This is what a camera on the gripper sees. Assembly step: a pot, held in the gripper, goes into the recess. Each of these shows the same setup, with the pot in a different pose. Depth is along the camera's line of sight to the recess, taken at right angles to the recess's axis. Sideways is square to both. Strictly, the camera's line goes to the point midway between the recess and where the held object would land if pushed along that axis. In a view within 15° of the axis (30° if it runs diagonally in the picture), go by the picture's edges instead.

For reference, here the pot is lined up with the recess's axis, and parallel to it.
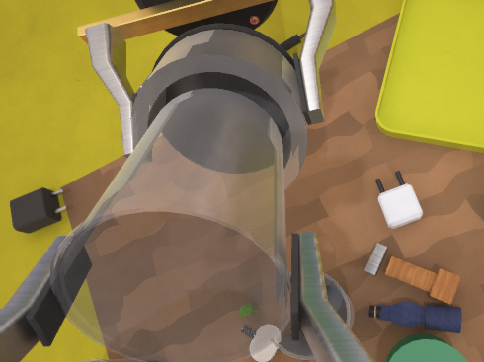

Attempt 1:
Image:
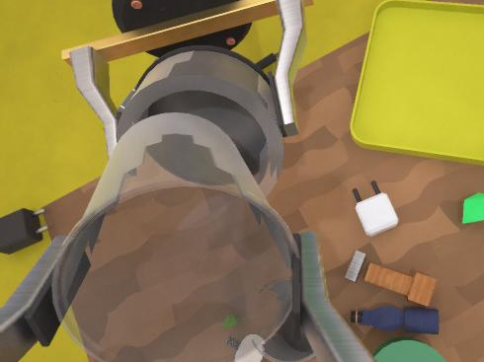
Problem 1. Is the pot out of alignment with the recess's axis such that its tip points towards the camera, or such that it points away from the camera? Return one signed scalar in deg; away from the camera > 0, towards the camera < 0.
12
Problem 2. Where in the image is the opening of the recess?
(202, 154)
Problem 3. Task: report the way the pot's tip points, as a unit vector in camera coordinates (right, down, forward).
[-0.29, -0.44, 0.85]

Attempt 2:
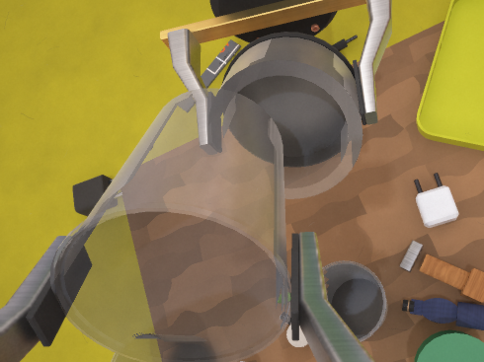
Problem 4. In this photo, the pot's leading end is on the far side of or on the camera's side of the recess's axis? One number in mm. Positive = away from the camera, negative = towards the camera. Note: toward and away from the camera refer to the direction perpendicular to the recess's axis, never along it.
-0.8
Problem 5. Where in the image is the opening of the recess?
(285, 136)
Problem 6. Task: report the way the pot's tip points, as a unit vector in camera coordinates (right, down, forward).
[-0.04, -0.61, 0.79]

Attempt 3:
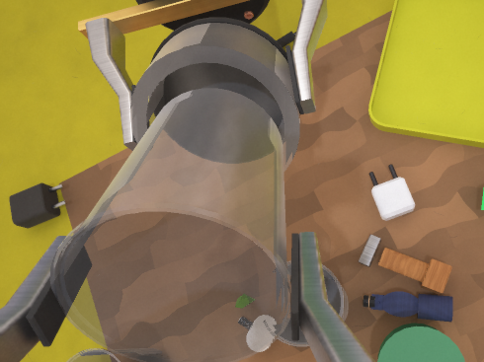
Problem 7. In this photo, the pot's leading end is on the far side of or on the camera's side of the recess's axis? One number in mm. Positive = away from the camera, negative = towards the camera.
-1.1
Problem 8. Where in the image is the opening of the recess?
(216, 130)
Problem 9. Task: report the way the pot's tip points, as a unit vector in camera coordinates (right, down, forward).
[-0.04, -0.61, 0.79]

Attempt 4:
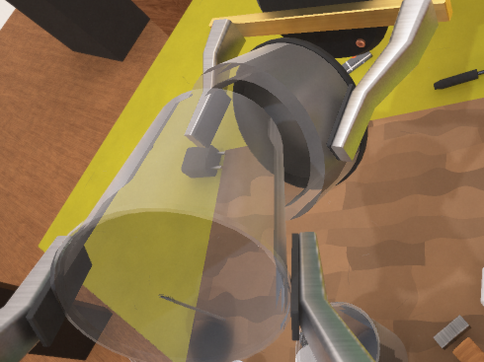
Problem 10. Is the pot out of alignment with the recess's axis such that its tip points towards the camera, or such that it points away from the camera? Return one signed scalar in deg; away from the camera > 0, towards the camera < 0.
26
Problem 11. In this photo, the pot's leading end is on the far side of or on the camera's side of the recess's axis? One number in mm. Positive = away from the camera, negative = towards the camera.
1.7
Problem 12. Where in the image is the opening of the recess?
(251, 148)
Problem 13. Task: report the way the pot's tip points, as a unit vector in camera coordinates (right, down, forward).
[-0.04, -0.61, 0.79]

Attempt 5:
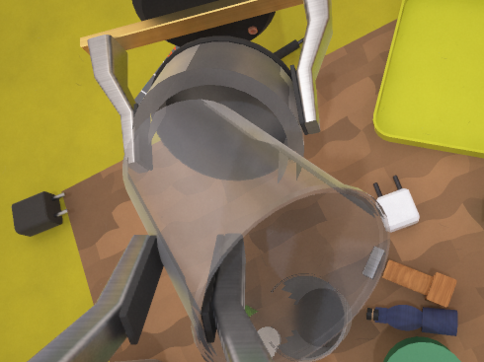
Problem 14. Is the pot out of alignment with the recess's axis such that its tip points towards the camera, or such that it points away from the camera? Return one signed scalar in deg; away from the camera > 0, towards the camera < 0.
15
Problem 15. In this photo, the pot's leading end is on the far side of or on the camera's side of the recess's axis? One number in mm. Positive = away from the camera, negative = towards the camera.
-1.4
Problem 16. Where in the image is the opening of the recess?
(219, 151)
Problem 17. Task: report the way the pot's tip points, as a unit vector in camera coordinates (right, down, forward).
[-0.56, -0.49, 0.67]

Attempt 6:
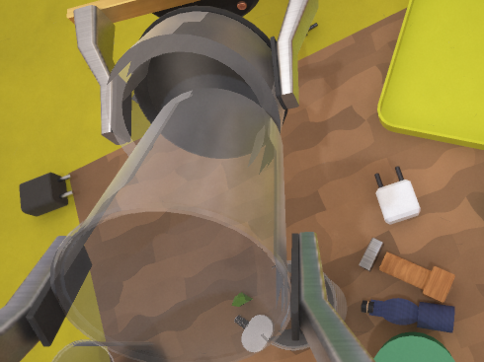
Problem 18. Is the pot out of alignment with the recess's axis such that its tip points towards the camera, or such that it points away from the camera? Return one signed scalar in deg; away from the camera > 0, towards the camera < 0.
2
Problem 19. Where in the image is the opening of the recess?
(194, 123)
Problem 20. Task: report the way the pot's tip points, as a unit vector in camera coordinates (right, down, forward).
[-0.04, -0.61, 0.79]

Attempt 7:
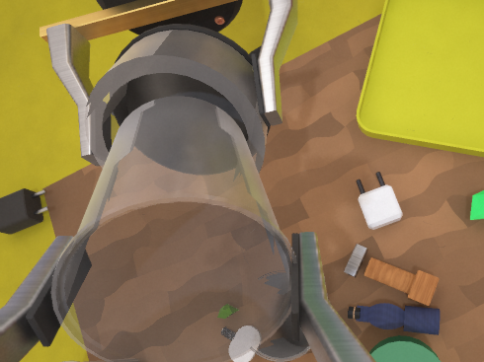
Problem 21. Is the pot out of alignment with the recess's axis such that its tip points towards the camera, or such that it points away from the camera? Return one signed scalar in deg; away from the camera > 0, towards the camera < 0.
8
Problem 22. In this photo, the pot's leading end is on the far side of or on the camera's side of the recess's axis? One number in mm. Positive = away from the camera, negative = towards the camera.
1.1
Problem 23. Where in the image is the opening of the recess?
(177, 142)
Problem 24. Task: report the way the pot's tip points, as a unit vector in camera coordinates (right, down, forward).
[-0.24, -0.55, 0.80]
